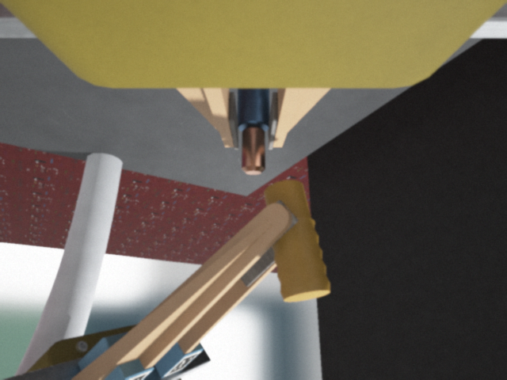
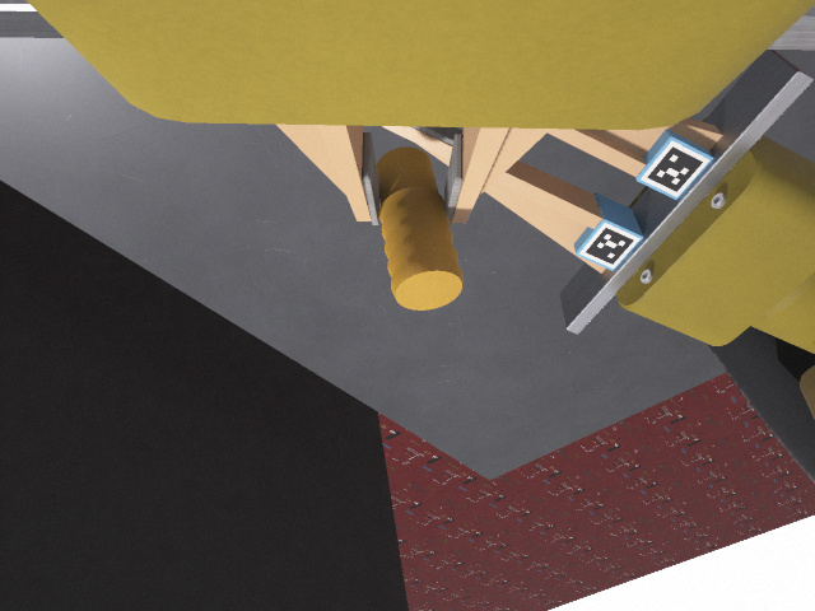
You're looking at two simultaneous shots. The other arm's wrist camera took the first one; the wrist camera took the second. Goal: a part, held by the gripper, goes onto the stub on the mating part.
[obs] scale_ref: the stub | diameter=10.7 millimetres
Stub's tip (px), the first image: (253, 172)
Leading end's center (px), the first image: (283, 189)
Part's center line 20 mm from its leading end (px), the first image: (292, 232)
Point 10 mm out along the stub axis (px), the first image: (253, 194)
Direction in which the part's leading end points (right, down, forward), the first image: [-0.16, -0.88, 0.44]
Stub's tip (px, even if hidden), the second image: (400, 108)
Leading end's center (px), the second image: (403, 168)
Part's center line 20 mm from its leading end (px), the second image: (413, 218)
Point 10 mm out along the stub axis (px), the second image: (399, 123)
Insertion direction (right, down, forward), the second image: [0.02, -0.67, 0.74]
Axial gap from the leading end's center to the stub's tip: 9 mm
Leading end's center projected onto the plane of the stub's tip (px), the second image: (404, 153)
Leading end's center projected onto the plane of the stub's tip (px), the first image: (283, 168)

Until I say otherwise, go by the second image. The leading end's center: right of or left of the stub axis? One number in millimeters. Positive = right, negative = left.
2

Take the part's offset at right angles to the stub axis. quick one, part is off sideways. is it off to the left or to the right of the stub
to the right

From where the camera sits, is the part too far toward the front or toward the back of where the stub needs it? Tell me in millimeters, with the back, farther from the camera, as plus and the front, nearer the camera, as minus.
+14 mm

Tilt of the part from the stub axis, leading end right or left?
Left

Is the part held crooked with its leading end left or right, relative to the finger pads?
Left

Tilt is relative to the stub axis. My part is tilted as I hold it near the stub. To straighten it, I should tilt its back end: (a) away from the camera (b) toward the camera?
b

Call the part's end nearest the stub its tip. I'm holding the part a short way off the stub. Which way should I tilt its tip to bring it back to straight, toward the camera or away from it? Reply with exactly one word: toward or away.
away

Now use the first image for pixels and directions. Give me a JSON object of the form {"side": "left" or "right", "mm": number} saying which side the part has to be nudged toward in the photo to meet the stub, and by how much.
{"side": "left", "mm": 13}

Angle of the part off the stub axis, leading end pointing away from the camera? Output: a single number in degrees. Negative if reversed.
14

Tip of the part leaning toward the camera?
No
